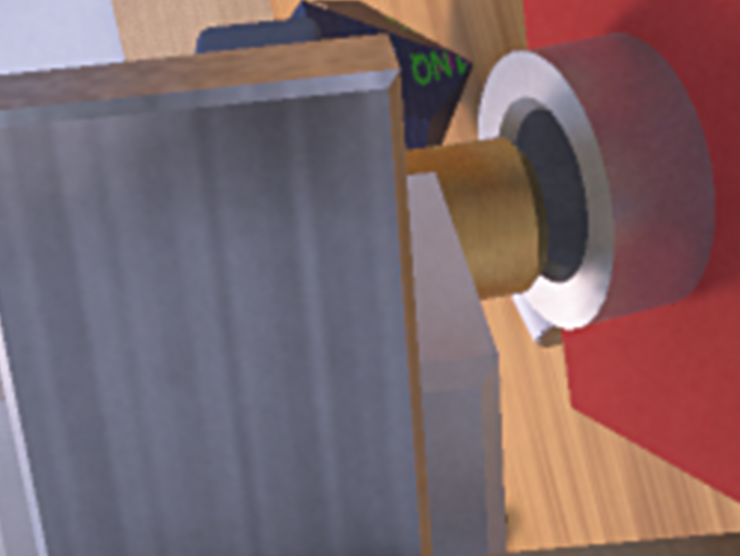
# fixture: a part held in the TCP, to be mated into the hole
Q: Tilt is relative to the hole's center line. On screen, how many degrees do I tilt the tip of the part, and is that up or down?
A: 4°, up

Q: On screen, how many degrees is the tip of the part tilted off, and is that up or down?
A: 4°, down

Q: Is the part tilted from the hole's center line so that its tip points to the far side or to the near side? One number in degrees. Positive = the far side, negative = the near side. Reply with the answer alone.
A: -7

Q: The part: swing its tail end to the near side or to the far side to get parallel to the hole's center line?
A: near side

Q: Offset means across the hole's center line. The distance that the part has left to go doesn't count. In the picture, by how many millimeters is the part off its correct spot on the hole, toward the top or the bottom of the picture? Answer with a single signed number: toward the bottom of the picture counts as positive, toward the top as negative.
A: +2.4 mm

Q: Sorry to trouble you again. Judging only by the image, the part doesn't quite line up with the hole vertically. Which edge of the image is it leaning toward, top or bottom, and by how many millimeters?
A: Bottom, 2.4 mm

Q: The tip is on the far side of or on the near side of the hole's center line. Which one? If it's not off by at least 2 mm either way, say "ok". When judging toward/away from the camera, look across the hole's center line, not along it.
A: far side

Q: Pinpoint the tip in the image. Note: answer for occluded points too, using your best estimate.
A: [525, 212]

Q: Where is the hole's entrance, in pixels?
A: [539, 191]

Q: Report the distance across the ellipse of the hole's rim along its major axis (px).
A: 162 px

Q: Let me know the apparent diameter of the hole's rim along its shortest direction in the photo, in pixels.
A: 71 px

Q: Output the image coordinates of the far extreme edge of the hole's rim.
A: [506, 198]

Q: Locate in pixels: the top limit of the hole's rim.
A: [521, 112]

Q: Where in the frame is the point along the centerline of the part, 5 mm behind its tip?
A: [488, 218]

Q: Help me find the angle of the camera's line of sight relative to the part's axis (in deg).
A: 73 deg

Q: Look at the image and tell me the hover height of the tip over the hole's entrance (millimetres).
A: 1.4 mm

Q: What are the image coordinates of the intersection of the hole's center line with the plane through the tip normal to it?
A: [530, 193]

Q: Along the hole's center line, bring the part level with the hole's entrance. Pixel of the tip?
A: [535, 210]

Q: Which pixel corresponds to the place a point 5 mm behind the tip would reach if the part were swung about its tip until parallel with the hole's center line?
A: [490, 220]
